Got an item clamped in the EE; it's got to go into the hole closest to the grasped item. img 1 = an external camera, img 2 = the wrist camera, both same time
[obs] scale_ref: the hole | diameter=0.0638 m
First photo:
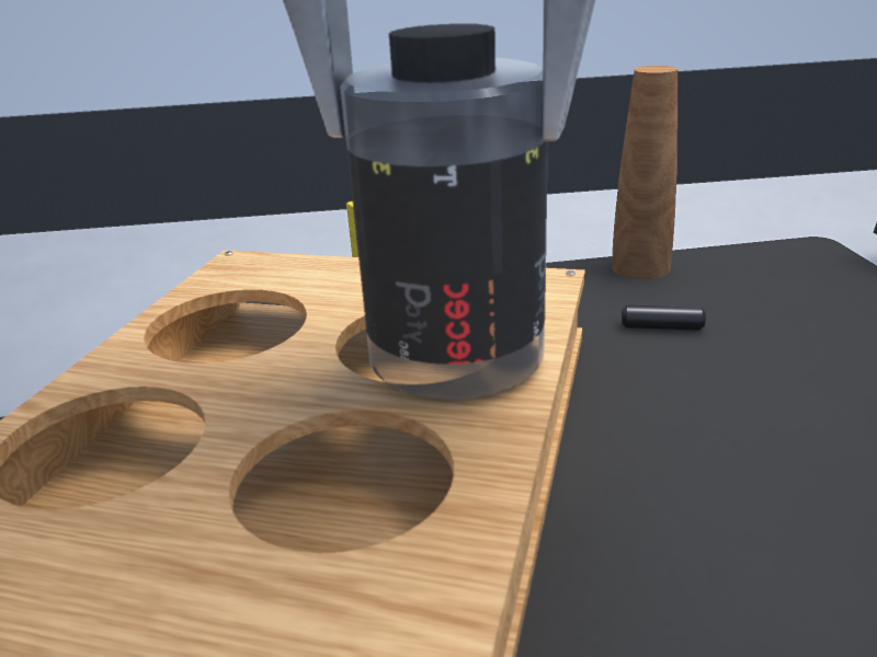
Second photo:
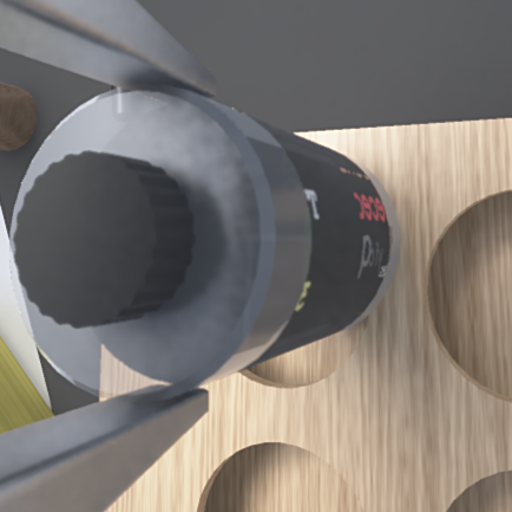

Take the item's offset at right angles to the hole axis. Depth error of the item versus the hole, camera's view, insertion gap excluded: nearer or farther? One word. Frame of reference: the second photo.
nearer
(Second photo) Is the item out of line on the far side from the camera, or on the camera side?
On the camera side, 13 mm.
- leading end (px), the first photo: [456, 355]
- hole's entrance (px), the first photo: [420, 339]
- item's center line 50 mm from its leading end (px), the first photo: [450, 222]
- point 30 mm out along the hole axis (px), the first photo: [415, 265]
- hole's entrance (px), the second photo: [281, 290]
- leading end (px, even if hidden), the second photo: [311, 240]
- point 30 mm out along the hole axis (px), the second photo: [238, 297]
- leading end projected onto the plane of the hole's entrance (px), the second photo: [312, 240]
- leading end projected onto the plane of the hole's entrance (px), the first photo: [456, 358]
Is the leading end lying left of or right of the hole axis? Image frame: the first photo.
right
